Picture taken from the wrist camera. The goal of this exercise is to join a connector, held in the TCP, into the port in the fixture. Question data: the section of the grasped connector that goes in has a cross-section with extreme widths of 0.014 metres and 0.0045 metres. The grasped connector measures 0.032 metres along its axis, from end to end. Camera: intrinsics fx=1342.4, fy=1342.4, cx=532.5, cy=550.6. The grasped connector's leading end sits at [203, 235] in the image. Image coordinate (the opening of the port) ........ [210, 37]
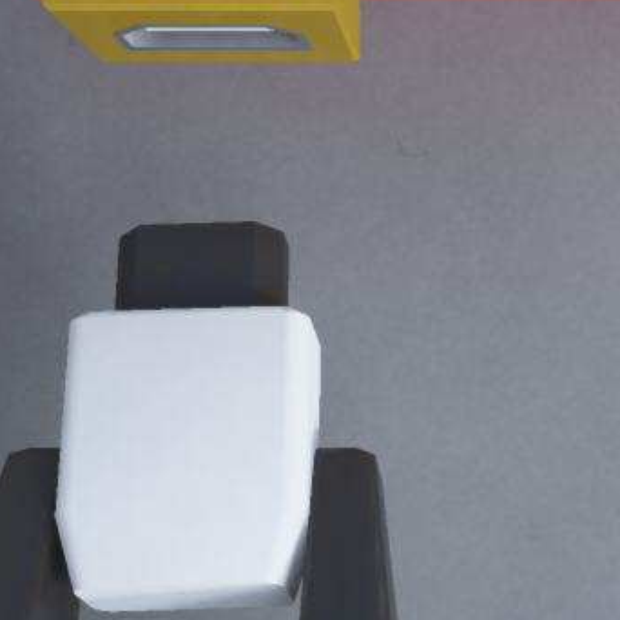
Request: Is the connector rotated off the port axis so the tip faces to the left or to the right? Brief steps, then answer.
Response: Tip at [203, 235]
30 mm back along its center line: [187, 572]
If it were straight, that would be at [207, 584]
The difference has a component of 18.6 px to the left
At about 12.42 px/mm, that's 18.6 / 12.42 = 1.5 mm
Its tail end leans asin(1.5 / 30) = 3° that way, so its tip points to the right
Answer: right
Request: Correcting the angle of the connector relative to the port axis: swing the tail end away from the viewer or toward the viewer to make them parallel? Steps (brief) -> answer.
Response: If it were straight, the connector would be seen about 80° from end-on
It's seen about 60° from end-on
Its tail end leans 80 - 60 = 20° toward the viewer, so its tip points away from the viewer
Answer: away
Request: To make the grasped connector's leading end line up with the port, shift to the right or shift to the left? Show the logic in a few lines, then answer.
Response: Tip at [203, 235], port at [210, 37]
Gap along the axis ≈ 16.7 mm
Pushed straight in, it lands at [200, 36]
Its miss has a component of 10.6 px to the left
Scale that way ≈ 12.15 px/mm
Offset = 10.6 / 12.15 = 0.9 mm
Answer: right
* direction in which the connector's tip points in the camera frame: [-0.03, -0.96, 0.29]
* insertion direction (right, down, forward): [0.00, -1.00, -0.06]
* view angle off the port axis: 73 deg
